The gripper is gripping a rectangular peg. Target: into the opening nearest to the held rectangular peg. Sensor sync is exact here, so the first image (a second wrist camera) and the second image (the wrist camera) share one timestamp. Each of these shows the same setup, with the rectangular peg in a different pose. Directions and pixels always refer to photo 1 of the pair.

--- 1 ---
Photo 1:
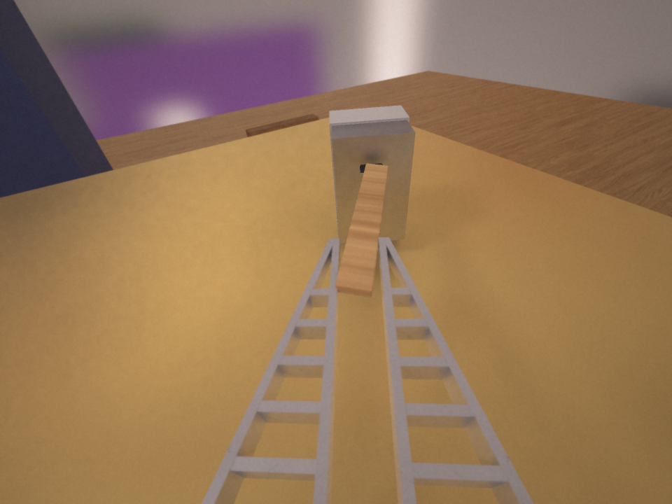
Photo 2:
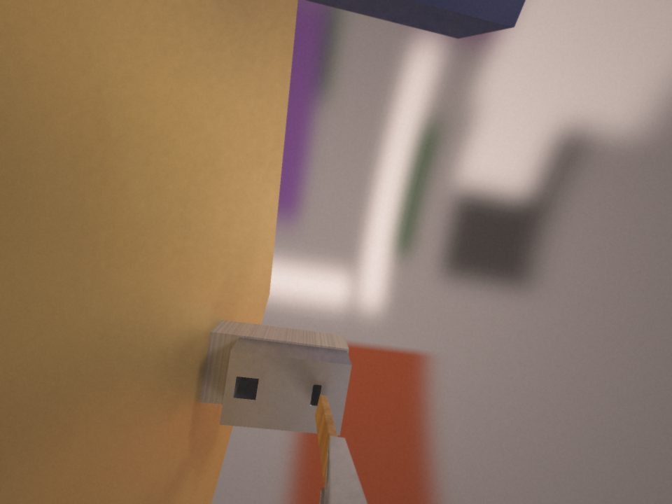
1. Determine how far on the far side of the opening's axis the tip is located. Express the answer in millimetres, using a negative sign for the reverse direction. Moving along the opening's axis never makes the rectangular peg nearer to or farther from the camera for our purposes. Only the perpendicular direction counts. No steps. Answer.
-2.4
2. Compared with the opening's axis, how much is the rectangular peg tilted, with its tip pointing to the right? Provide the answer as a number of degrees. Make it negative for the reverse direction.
11
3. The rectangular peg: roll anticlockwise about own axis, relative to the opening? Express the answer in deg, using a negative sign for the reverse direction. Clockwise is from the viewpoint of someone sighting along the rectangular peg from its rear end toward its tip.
-6
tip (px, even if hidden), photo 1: [376, 167]
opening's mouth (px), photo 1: [371, 168]
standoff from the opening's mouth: 6.3 mm

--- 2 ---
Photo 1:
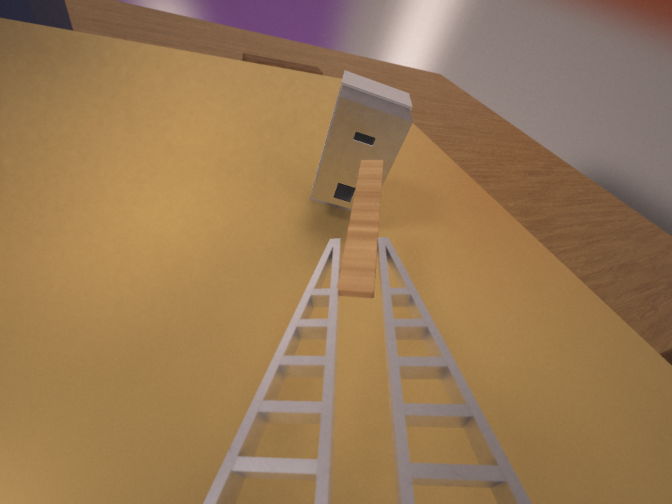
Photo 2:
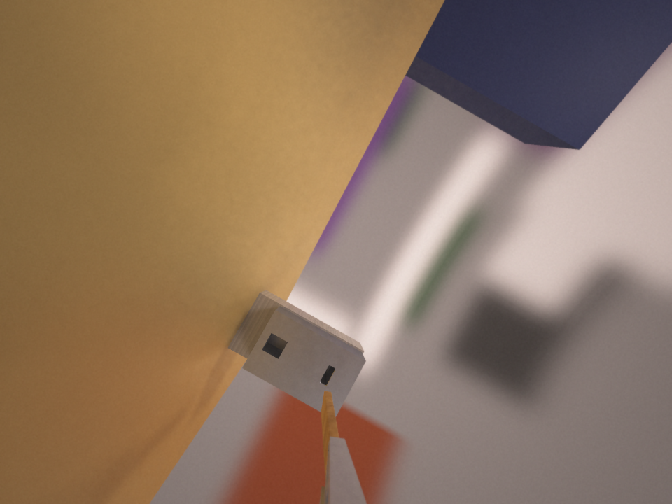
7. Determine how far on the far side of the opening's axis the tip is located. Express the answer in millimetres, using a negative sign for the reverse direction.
0.4
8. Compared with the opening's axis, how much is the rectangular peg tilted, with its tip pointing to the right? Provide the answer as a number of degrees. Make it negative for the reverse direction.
3
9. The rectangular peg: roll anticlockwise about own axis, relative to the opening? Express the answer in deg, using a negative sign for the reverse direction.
20
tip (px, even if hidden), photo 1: [372, 163]
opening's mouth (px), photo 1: [364, 139]
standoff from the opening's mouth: 30.1 mm

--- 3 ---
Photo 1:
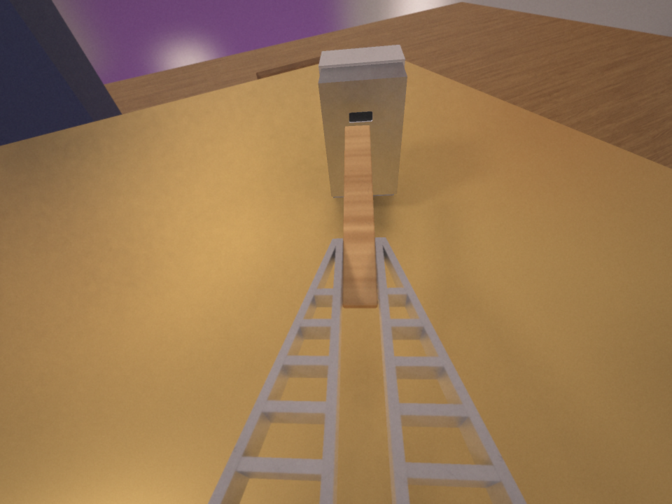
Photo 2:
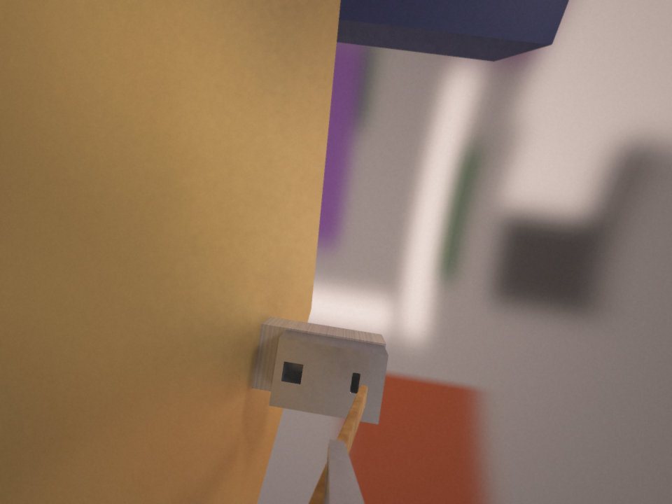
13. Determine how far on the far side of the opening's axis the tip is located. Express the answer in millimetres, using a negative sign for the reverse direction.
-3.6
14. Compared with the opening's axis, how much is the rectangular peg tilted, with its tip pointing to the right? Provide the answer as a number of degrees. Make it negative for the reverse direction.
0
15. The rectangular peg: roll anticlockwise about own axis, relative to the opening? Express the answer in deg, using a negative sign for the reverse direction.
-1
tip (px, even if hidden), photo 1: [357, 128]
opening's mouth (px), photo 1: [360, 117]
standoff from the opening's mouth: 20.6 mm

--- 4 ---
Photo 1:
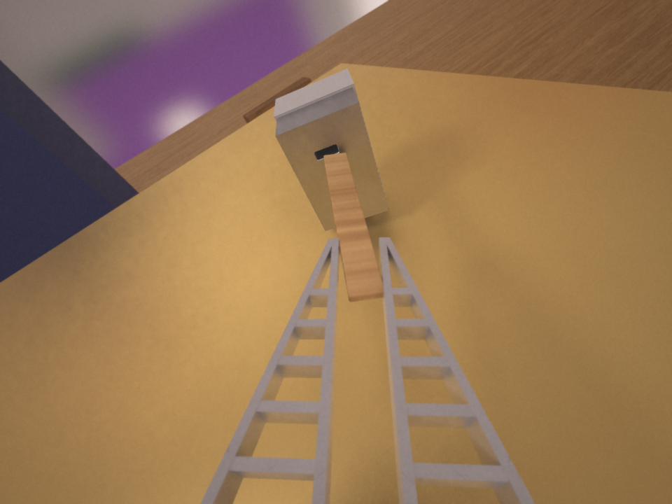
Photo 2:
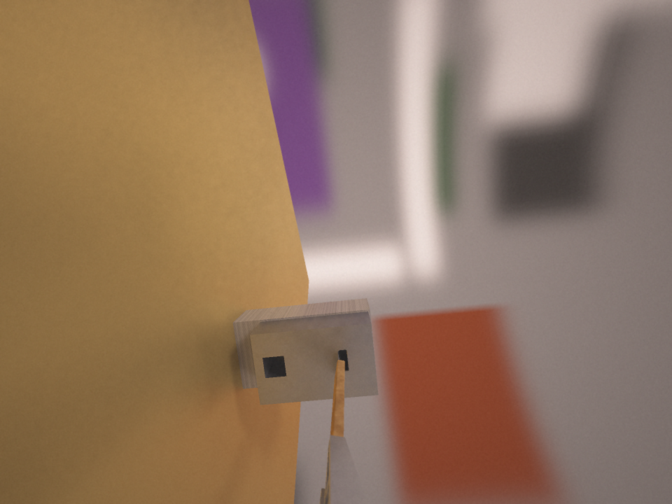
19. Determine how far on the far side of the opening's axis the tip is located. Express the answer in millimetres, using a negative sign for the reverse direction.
1.9
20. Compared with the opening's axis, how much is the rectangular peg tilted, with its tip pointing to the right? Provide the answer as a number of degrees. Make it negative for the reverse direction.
-1
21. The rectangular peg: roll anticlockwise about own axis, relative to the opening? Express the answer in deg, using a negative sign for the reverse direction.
-15
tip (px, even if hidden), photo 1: [335, 157]
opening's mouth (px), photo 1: [326, 152]
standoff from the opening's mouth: 3.1 mm

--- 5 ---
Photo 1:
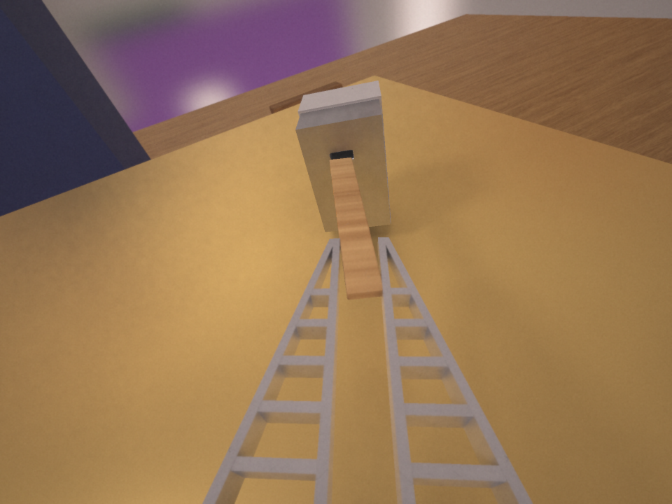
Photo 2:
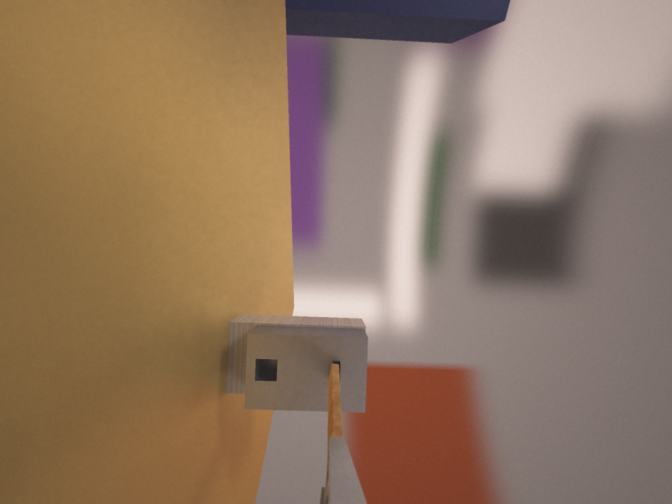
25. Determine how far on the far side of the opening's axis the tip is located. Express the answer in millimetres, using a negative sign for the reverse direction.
1.6
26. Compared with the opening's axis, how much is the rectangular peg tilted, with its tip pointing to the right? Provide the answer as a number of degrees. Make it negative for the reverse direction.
-7
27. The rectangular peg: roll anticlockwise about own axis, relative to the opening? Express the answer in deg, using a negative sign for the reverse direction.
-7
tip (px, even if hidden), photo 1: [340, 161]
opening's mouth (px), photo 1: [341, 156]
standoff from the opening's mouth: 3.6 mm

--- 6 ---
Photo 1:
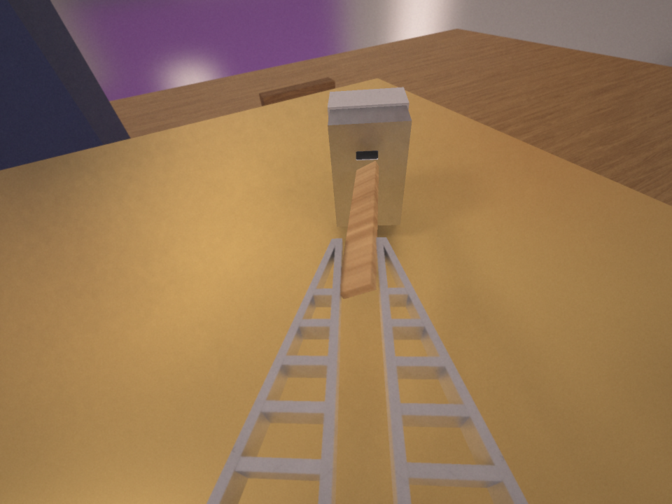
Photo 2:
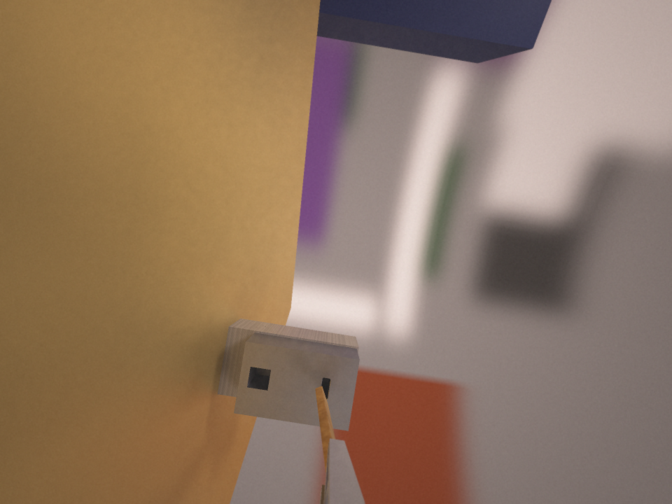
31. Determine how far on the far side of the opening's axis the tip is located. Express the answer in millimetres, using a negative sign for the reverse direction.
1.7
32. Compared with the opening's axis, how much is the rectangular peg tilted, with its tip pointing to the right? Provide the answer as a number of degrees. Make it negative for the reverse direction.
4
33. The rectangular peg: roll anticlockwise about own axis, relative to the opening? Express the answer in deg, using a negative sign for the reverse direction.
27
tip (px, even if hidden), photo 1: [367, 168]
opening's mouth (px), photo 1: [367, 155]
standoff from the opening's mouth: 11.4 mm
